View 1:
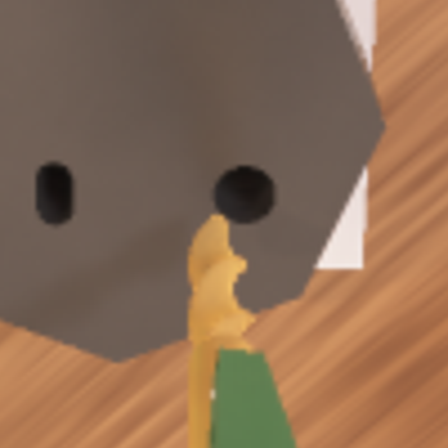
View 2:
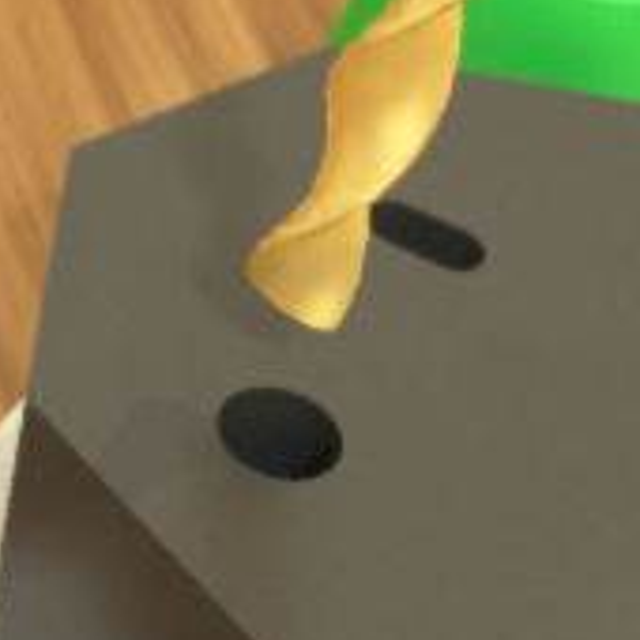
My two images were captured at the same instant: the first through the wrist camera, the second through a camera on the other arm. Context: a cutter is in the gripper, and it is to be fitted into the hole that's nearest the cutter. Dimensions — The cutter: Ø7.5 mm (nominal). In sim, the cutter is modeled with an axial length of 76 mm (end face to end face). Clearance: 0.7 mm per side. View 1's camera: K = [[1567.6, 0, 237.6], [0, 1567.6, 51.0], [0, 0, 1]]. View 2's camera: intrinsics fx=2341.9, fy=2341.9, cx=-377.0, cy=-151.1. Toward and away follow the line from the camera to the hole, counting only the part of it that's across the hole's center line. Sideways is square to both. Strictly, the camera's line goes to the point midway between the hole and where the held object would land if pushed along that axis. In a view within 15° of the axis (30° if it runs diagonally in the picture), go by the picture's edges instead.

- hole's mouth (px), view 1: (244, 195)
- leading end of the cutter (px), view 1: (216, 240)
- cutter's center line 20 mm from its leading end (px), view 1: (219, 292)
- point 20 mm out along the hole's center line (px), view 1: (249, 261)
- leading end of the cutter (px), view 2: (291, 295)
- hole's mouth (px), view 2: (279, 432)
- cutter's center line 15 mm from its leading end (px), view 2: (358, 150)
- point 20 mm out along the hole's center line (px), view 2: (332, 225)
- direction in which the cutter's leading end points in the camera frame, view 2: [-0.12, 0.77, 0.62]
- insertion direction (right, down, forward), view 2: [-0.02, 0.83, 0.56]
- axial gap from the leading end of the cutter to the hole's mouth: 8.8 mm
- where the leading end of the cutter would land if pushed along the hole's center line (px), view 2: (270, 382)
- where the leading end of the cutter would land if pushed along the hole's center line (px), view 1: (215, 212)
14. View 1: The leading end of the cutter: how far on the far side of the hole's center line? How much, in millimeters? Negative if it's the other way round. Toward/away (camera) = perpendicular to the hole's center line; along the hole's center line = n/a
2.4
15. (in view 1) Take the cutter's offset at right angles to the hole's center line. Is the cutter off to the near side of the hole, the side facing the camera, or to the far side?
far
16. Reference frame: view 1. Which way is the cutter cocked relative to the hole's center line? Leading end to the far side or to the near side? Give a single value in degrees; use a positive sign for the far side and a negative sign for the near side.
8
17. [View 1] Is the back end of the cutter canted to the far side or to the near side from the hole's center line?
near side
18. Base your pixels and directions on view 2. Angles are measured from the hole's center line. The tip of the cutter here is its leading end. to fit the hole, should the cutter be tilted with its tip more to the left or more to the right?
right
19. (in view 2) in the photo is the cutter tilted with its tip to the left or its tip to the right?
left
